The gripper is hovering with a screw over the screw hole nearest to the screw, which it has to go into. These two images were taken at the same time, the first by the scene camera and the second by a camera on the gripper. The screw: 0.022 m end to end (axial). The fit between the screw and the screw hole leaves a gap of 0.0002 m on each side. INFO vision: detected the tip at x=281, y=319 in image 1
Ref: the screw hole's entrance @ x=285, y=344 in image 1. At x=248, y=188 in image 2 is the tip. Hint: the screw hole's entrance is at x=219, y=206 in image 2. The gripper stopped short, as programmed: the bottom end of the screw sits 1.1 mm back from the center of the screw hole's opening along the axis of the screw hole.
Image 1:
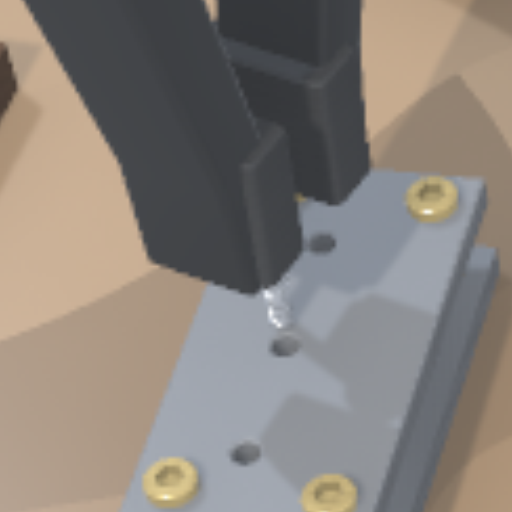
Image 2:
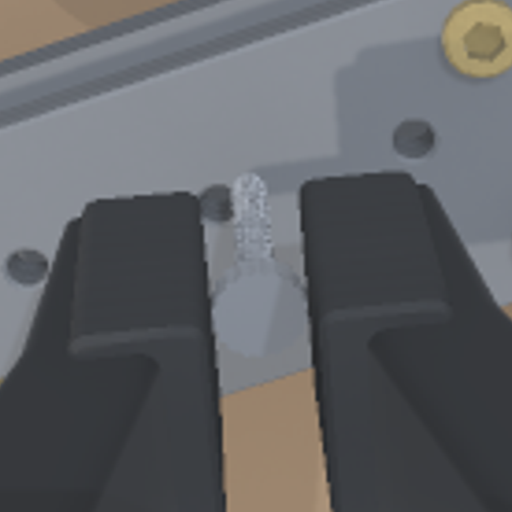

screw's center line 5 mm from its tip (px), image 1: x=276, y=291
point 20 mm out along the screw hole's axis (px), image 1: x=259, y=236
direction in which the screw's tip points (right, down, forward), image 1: [0.01, 0.74, 0.67]
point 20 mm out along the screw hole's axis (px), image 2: x=210, y=323
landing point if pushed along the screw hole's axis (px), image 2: x=248, y=183
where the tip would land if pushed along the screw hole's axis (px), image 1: x=282, y=325
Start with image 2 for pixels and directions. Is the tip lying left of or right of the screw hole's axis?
right
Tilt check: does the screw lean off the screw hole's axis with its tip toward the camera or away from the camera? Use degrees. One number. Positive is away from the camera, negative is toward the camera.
0
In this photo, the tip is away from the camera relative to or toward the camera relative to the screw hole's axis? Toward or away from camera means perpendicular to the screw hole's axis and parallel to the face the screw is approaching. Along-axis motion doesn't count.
toward
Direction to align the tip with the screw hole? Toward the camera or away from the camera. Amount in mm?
2.3 mm away
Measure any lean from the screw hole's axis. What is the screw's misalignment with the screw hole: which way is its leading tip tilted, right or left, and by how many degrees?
Left, 3 degrees
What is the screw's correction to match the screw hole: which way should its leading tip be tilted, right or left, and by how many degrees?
Right, 3 degrees
